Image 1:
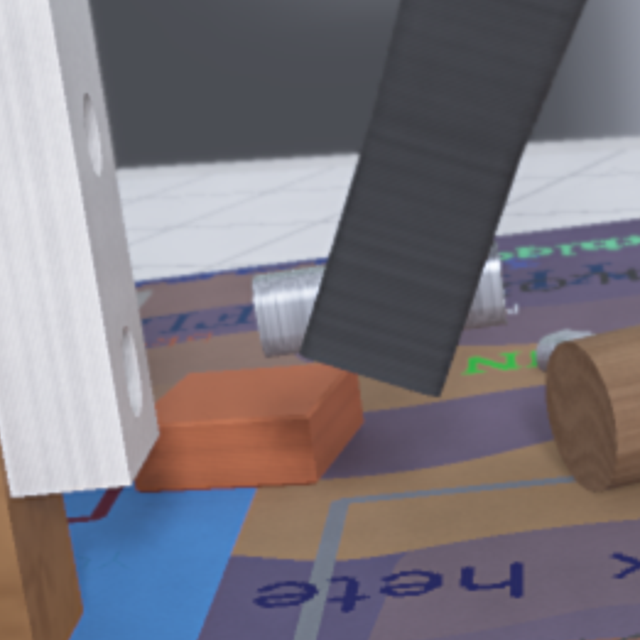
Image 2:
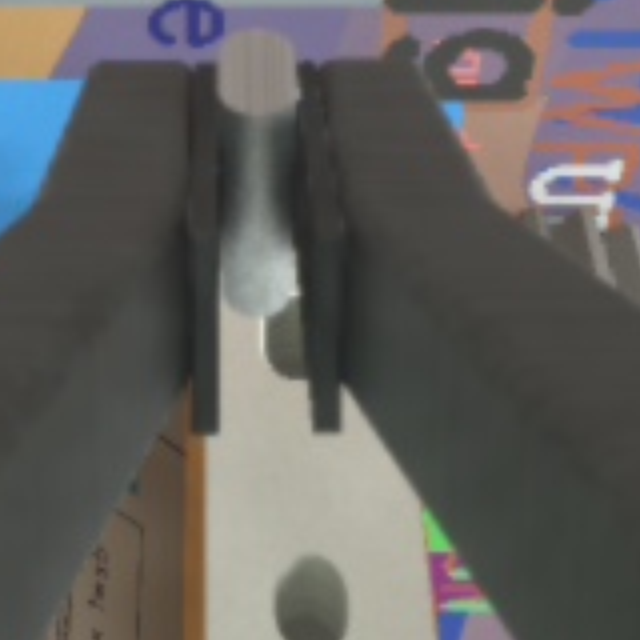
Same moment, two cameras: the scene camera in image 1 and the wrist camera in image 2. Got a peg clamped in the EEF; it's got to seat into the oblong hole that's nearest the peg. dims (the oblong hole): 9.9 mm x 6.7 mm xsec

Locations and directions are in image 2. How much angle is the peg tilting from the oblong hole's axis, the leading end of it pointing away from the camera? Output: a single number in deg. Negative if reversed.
+1

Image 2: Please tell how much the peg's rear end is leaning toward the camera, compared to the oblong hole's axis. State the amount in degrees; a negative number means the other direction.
+1

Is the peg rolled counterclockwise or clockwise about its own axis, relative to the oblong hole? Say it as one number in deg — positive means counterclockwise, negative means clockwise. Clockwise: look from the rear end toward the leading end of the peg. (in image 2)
0

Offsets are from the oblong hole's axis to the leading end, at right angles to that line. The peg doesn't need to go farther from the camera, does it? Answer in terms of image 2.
Yes, it does.

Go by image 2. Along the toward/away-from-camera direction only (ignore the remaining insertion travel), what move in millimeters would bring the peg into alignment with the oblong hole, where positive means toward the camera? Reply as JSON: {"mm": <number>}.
{"mm": -4}

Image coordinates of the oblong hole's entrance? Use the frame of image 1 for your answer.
(132, 371)

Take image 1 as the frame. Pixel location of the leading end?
(260, 316)

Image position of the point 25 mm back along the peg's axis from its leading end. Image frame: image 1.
(480, 285)

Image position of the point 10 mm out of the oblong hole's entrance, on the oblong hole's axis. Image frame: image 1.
(217, 361)

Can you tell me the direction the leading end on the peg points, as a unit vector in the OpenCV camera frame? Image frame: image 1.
[-0.97, 0.12, 0.21]

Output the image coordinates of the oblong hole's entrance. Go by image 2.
(297, 335)

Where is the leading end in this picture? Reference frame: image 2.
(255, 273)

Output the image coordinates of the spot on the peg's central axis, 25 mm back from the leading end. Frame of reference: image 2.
(256, 90)

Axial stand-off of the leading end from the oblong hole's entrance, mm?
15 mm

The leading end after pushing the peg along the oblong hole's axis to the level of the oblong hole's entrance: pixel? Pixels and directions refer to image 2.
(254, 365)

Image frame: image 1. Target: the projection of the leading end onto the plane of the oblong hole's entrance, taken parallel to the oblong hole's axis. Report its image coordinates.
(133, 332)
